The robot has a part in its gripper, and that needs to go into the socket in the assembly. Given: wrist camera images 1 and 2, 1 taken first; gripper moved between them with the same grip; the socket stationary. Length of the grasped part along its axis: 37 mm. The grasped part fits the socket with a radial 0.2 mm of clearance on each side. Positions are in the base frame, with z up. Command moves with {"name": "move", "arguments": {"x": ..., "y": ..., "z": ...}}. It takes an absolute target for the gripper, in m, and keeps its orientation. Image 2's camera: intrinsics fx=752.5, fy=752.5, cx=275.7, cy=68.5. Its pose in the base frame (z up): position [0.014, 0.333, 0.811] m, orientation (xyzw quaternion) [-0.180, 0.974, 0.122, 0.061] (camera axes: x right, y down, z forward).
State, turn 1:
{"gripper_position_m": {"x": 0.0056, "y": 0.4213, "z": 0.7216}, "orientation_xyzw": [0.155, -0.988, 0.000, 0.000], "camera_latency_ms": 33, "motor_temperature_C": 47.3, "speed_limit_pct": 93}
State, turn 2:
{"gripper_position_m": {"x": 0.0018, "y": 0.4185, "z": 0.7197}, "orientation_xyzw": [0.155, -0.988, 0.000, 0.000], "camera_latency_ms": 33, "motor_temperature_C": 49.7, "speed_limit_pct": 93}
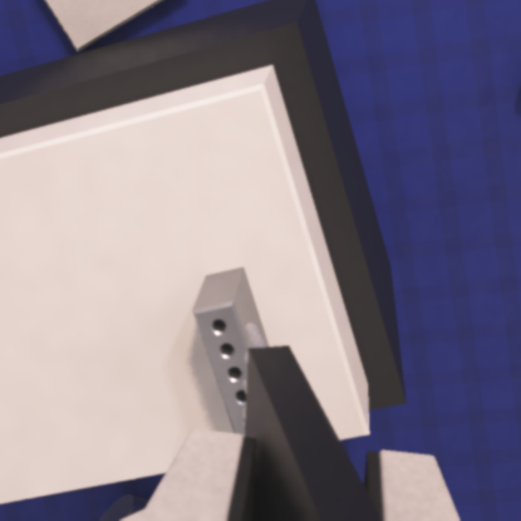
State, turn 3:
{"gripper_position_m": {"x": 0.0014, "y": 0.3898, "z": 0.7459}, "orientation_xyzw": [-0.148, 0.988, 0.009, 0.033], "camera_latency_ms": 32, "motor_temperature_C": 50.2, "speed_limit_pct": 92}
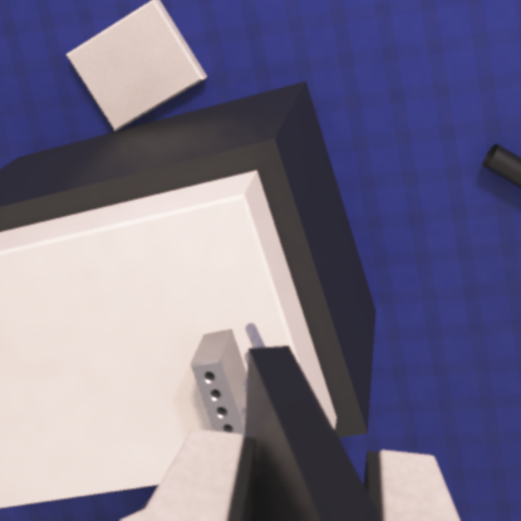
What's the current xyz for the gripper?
{"x": 0.0014, "y": 0.3898, "z": 0.7459}
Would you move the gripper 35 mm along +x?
{"name": "move", "arguments": {"x": 0.0364, "y": 0.3898, "z": 0.7459}}
